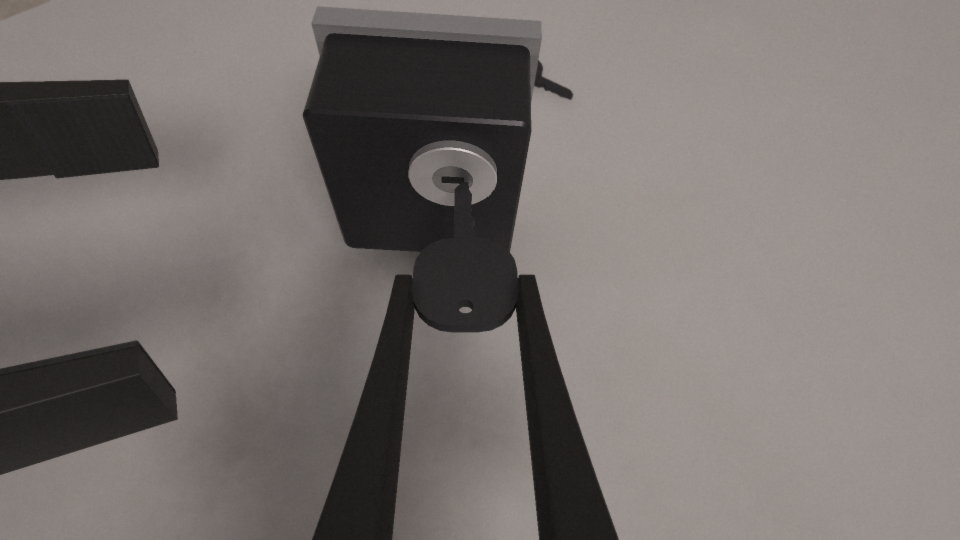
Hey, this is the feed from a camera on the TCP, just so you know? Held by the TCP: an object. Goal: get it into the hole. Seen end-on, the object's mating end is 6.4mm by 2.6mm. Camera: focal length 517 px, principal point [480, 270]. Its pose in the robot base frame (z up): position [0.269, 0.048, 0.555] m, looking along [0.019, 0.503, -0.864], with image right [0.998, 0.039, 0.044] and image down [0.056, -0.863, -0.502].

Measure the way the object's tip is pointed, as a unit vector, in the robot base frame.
[-0.05, 1.00, -0.08]
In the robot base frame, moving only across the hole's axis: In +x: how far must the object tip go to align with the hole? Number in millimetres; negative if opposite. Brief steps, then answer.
Move right ≈ -3.9 mm, along [1.00, 0.00, -0.04]
Move away from the camera ≈ -1.5 mm, along [-0.04, 0.00, -1.00]
x: -3.9 × 1.0 + -1.5 × -0.04 = -3.8 mm
So: -3.8
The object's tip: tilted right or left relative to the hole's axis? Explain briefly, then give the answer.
Tip at [465, 185]
30 mm back along its center line: [465, 265]
If it were straight, that would be at [459, 270]
The difference has a component of 5.4 px right
At about 3.66 px/mm, that's 5.4 / 3.66 = 1.5 mm
Its tail end leans asin(1.5 / 30) = 3° that way, so its tip points left
So: left
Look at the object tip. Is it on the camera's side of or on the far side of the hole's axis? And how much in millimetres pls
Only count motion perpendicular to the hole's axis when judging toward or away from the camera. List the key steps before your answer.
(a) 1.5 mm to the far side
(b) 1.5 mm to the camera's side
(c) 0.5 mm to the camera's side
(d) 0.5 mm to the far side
Tip at [465, 185], hole at [452, 180]
Gap along the axis ≈ 0.3 mm
Pushed straight in, it lands at [465, 184]
Its miss has a component of 3.2 px away from the camera
Scale that way ≈ 2.13 px/mm
Offset = 3.2 / 2.13 = 1.5 mm
So: a
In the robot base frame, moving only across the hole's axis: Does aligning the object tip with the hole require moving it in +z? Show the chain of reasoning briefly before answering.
Move right ≈ -3.9 mm, along [1.00, 0.00, -0.04]
Move away from the camera ≈ -1.5 mm, along [-0.04, 0.00, -1.00]
z: -3.9 × -0.04 + -1.5 × -1.0 = 1.7 mm
So: yes
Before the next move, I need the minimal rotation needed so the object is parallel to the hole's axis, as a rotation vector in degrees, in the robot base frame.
[5, 0, -3]
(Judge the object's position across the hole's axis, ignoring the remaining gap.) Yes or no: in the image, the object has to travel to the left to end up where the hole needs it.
Yes
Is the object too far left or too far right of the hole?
right
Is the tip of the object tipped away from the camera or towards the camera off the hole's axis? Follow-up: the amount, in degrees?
away, 5°
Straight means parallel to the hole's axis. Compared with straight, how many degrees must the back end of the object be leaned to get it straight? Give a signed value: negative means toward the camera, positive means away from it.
+5°
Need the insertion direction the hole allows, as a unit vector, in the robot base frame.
[0.00, 1.00, 0.00]
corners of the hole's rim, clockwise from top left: [441, 176], [463, 177], [463, 183], [441, 182]
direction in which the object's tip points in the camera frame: [-0.02, -0.82, 0.57]
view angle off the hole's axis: 50°
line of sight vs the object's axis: 46°
